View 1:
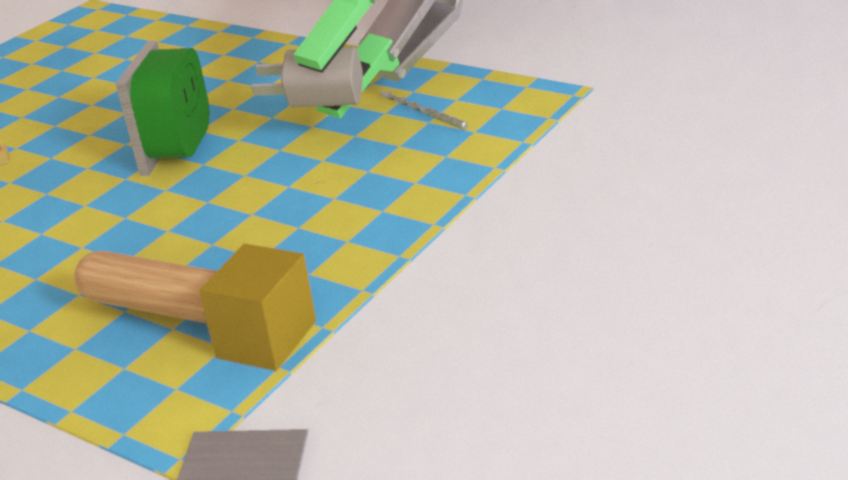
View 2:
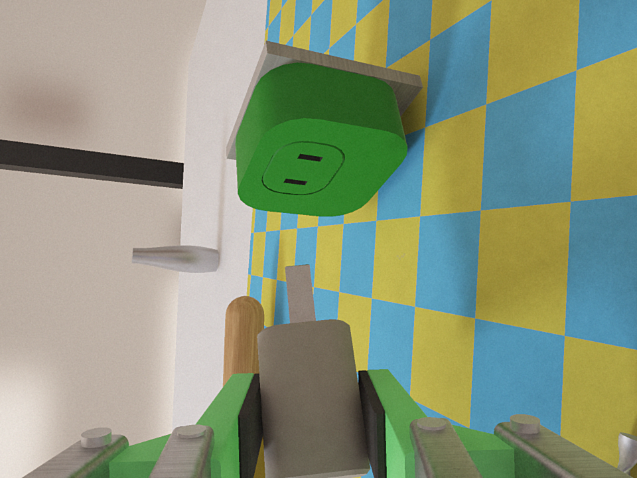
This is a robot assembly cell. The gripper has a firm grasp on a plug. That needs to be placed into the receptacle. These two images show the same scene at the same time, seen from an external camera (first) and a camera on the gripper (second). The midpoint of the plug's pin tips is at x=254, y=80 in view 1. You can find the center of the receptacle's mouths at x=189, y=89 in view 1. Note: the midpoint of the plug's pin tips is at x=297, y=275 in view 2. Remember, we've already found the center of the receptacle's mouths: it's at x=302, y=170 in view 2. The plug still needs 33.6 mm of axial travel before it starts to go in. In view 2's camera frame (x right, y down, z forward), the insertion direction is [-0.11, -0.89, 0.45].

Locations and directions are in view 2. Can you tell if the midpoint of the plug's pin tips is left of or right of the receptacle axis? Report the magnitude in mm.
Left, 4.5 mm
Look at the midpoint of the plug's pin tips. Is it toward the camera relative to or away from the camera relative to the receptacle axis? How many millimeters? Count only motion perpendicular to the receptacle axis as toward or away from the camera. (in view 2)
Toward, 0.3 mm
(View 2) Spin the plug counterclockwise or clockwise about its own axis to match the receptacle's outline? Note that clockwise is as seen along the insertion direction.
Clockwise
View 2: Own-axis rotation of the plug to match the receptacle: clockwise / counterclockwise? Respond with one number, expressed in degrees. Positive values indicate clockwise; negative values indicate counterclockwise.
+21
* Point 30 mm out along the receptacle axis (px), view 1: x=249, y=87
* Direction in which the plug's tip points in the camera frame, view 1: [-0.99, 0.02, 0.14]
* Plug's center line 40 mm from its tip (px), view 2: x=313, y=434
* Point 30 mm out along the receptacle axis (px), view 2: x=313, y=261
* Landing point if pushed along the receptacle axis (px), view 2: x=287, y=171
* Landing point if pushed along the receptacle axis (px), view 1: x=186, y=83
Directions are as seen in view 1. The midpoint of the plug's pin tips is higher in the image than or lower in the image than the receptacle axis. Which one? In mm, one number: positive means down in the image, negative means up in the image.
-3.3
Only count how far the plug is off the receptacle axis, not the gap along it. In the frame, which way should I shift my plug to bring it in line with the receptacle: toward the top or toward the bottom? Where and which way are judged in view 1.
bottom
